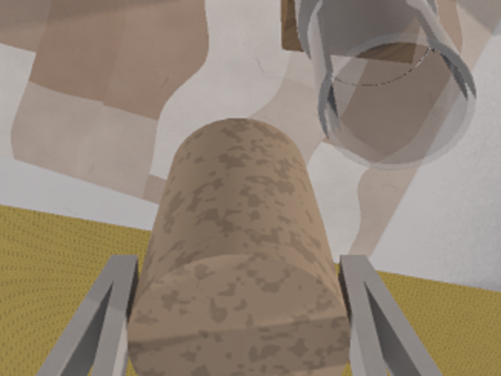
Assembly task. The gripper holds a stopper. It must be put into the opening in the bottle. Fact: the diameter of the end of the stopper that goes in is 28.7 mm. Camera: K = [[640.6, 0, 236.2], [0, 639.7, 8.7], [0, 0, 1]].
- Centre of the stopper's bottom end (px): (238, 177)
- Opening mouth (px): (396, 105)
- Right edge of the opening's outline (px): (467, 98)
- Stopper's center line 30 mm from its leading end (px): (238, 300)
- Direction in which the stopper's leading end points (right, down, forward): [0.00, -0.35, 0.94]
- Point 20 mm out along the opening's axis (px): (416, 161)
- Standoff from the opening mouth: 17 mm
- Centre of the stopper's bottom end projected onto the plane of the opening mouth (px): (242, 129)
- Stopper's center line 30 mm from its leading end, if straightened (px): (227, 301)
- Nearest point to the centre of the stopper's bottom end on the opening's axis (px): (413, 151)

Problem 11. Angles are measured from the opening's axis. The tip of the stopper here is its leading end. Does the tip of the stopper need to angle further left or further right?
Further right

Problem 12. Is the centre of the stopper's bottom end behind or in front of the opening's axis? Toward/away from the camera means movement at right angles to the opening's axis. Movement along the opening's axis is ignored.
Behind

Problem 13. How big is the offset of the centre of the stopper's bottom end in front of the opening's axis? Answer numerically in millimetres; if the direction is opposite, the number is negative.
-2
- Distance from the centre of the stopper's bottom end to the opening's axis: 33 mm
